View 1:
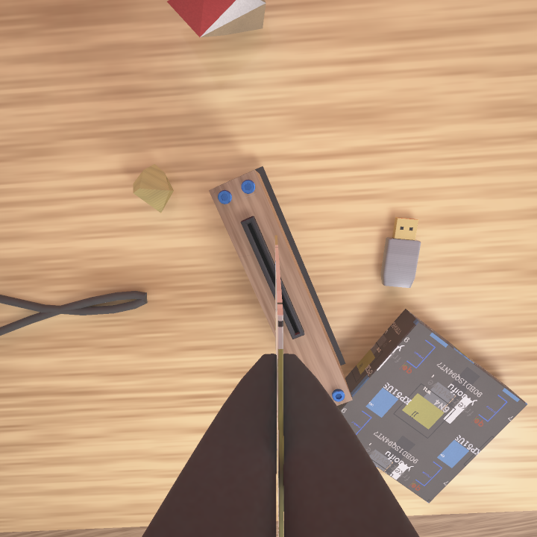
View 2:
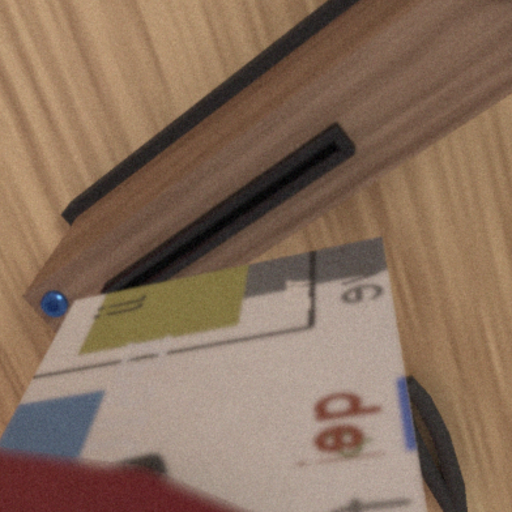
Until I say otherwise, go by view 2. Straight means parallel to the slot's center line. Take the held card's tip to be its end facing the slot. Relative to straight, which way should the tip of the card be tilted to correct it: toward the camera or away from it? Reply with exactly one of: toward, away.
toward
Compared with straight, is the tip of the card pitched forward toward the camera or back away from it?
The tip is pitched back away from the camera.
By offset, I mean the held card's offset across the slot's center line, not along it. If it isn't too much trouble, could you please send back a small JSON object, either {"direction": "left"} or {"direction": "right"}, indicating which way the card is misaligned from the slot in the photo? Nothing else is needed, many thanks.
{"direction": "right"}
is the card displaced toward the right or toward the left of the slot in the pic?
toward the right
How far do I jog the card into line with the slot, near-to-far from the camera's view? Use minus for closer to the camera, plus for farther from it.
+3.4 mm
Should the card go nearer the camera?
No
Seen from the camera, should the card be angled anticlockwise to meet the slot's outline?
Yes
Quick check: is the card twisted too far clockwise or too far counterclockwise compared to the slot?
clockwise
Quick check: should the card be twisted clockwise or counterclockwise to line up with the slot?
counterclockwise
